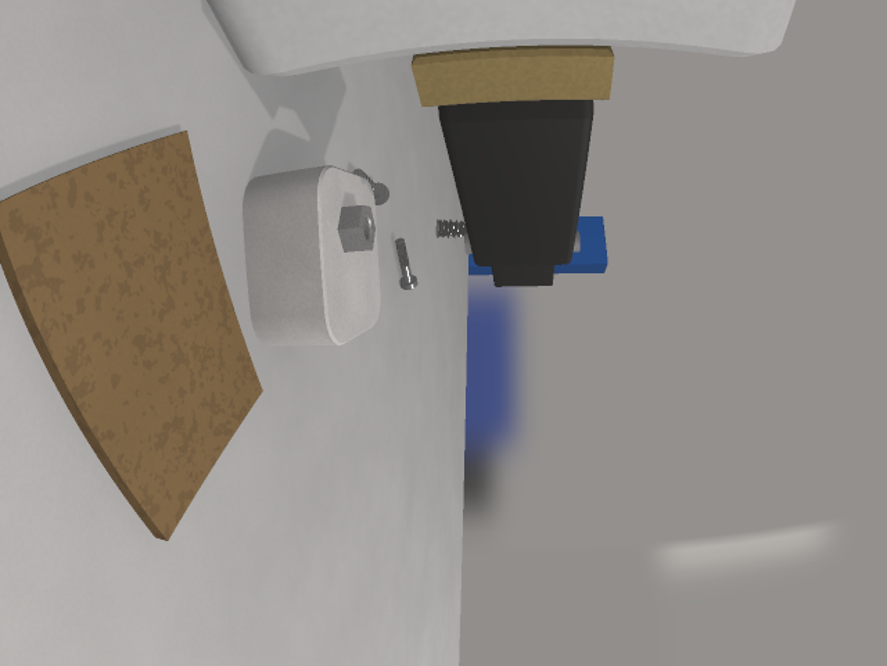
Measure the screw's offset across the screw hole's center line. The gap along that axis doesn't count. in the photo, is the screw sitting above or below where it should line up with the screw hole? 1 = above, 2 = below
2
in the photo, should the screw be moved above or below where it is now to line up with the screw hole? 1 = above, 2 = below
1
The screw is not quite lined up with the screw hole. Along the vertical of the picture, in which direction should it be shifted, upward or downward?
Upward
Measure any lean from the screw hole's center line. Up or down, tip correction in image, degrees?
Down 4°
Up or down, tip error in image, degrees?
Up 4°
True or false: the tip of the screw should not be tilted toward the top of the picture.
True
